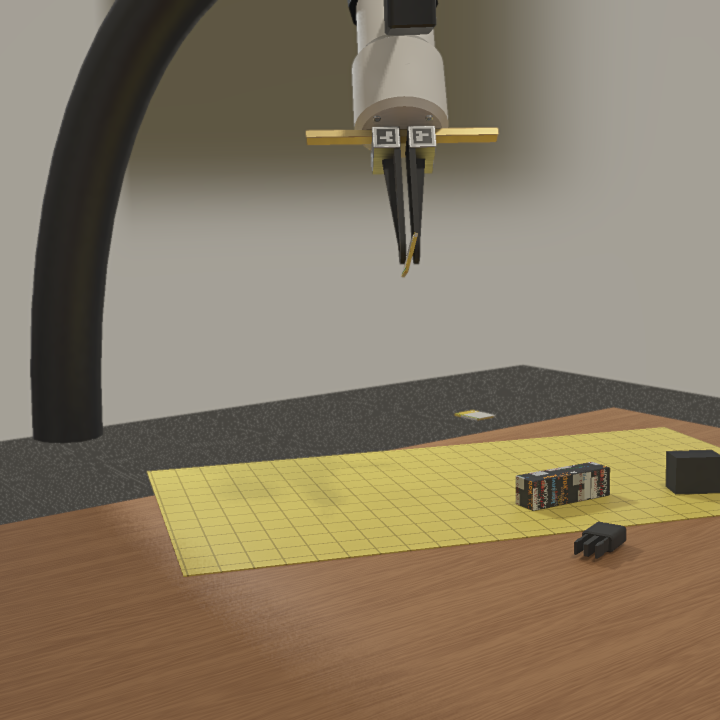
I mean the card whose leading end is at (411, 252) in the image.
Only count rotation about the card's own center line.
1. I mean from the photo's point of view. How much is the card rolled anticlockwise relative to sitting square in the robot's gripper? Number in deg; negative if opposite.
-16
